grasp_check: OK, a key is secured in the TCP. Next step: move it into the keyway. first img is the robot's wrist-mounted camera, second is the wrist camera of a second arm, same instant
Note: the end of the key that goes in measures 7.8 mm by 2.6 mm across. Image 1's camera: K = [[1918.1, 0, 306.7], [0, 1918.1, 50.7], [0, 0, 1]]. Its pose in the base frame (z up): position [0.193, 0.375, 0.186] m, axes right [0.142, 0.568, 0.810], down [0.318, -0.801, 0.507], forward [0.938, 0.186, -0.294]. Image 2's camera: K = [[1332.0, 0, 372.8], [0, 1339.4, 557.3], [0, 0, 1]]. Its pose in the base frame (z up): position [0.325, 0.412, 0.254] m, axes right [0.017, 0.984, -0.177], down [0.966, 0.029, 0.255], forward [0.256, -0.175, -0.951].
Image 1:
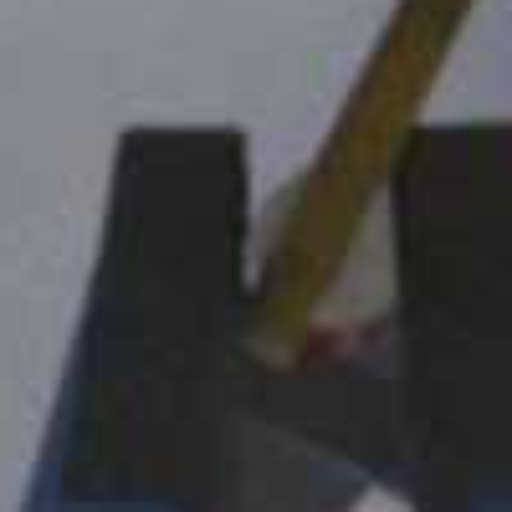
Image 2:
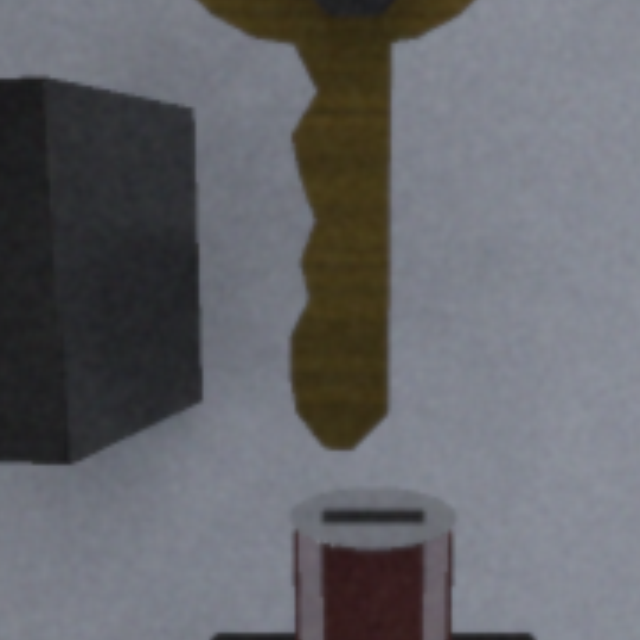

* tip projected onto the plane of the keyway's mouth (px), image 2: (340, 517)
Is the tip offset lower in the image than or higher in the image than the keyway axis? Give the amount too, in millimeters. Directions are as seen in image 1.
lower, 2.5 mm
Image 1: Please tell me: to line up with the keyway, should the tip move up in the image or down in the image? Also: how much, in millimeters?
up, 2.5 mm
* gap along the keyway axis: 6.4 mm
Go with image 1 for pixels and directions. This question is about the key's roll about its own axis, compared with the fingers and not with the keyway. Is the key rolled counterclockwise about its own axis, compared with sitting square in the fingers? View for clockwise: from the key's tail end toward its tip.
no
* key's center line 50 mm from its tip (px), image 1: (373, 126)
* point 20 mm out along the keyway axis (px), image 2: (373, 271)
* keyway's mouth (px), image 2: (373, 516)
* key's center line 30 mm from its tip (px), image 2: (336, 43)
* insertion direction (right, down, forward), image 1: [0.01, 0.28, 0.96]
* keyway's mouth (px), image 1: (332, 245)
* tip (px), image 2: (340, 443)
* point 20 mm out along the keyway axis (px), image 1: (333, 196)
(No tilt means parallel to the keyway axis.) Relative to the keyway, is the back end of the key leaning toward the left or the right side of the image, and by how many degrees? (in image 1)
Toward the right side, 3.2 degrees
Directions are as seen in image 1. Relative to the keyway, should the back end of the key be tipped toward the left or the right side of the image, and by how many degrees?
Toward the left side, 3.2 degrees
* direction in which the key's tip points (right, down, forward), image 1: [-0.05, 0.26, 0.97]
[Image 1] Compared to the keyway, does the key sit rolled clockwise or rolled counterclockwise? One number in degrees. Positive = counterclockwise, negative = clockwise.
-2.6
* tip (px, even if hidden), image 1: (322, 262)
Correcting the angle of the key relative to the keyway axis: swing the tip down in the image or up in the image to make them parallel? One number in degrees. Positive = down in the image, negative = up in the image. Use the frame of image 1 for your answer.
1.4
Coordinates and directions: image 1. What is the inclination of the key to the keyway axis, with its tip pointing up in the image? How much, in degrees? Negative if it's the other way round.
1.4
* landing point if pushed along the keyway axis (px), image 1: (322, 275)
